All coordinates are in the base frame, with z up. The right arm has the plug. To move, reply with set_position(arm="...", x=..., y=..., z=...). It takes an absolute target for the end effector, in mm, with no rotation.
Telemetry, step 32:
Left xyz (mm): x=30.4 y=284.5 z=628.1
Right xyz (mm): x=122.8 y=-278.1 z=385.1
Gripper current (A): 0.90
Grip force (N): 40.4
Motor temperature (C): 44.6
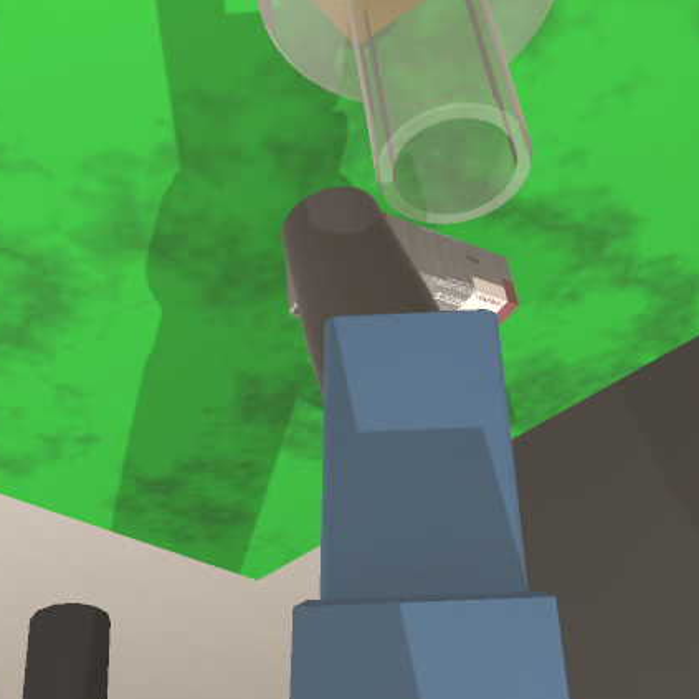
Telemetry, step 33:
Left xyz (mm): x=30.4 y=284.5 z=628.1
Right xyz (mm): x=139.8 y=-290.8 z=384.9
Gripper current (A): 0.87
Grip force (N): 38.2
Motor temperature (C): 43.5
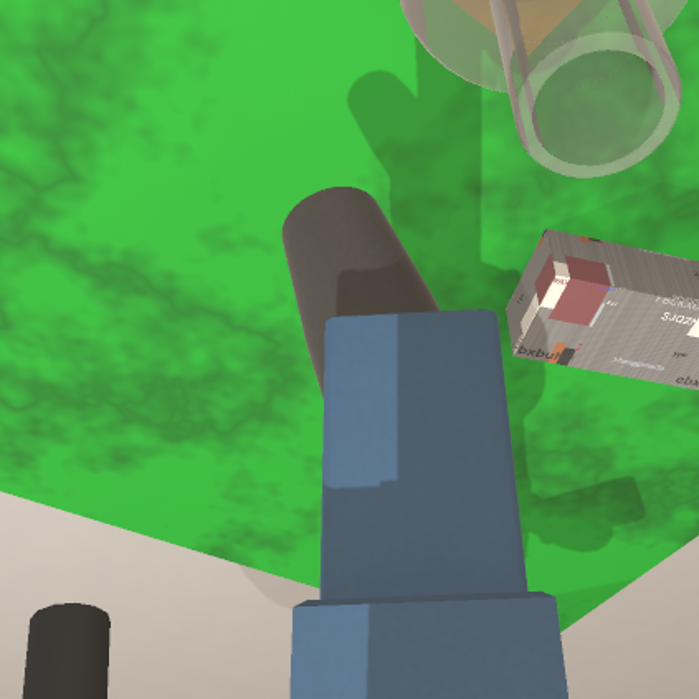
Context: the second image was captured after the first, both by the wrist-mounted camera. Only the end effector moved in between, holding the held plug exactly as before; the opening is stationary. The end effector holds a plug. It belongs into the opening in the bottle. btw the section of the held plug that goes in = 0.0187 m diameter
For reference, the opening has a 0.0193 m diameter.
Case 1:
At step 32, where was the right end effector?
x=122.8 y=-278.1 z=385.1
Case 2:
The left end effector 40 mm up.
set_position(arm="left", x=30.4, y=284.5, z=668.1)
